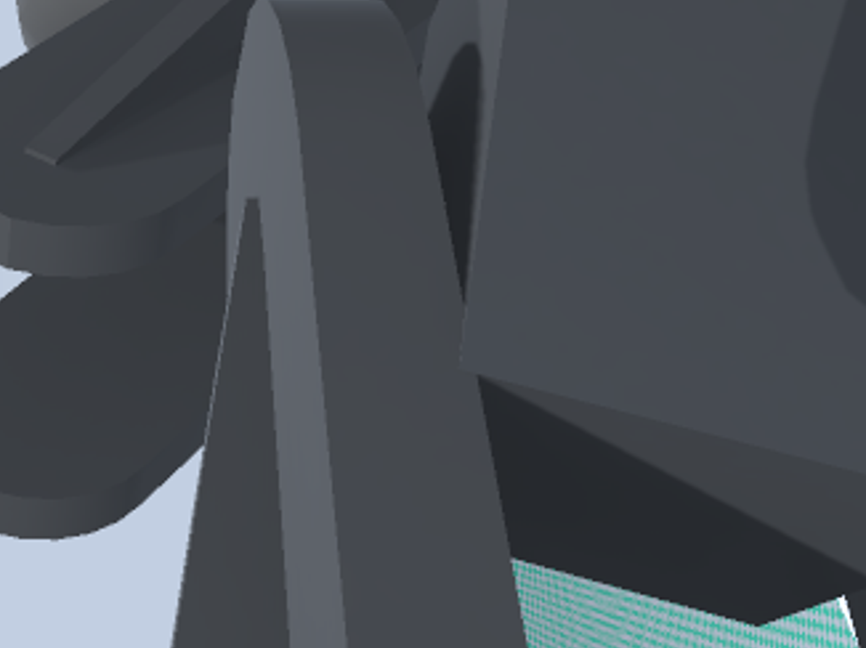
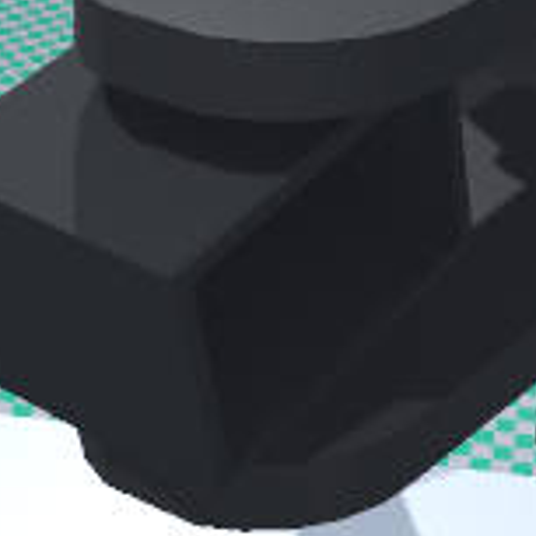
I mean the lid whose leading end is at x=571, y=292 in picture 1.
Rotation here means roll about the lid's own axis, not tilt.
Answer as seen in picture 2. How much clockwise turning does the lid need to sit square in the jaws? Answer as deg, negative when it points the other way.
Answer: +15.0

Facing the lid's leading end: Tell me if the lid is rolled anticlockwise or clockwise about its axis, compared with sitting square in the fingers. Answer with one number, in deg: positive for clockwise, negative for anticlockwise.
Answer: -15.0

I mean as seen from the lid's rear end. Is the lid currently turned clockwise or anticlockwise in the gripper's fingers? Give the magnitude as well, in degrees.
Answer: Clockwise, 15.0 degrees

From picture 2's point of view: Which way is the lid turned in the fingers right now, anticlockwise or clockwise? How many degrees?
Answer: Anticlockwise, 15.0 degrees
